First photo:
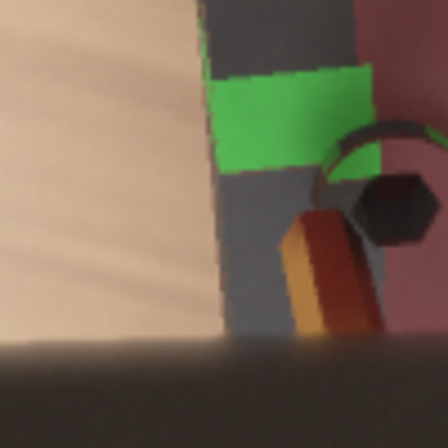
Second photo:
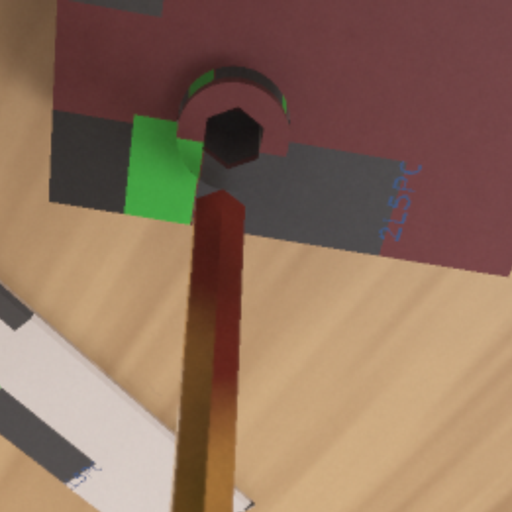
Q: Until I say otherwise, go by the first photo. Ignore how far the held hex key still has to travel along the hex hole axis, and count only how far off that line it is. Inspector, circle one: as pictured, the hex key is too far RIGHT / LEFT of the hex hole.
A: Left
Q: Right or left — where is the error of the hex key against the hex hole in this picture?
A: Left
